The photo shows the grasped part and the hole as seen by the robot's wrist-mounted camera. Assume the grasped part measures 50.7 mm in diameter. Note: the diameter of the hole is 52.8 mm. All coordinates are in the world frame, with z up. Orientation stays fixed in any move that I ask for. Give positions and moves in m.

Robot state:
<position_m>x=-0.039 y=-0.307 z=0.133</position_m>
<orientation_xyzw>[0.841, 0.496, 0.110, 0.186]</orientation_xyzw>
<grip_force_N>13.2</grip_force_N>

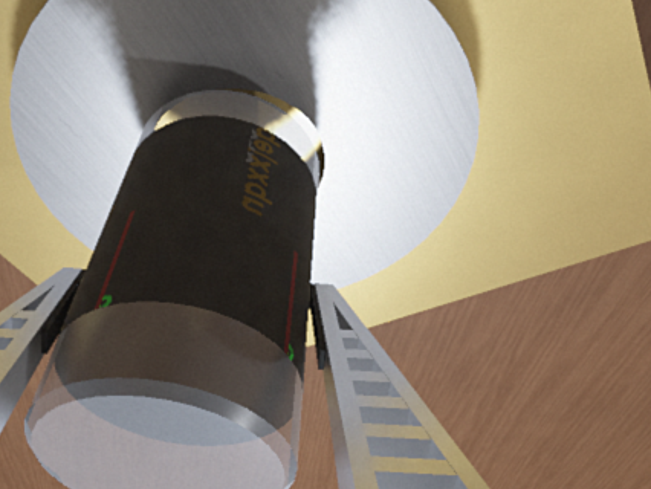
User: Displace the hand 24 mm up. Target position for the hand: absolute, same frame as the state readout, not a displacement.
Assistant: x=-0.039 y=-0.307 z=0.157
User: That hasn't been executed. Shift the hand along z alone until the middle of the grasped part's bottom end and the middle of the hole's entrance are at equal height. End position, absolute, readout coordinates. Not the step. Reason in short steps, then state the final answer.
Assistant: Now at x=-0.039 y=-0.307 z=0.133
Move by x=0.000 y=0.000 z=-0.009
x: -0.039 + 0.000 = -0.039
y: -0.307 + 0.000 = -0.307
z: 0.133 - 0.009 = 0.124
Final answer: x=-0.039 y=-0.307 z=0.124
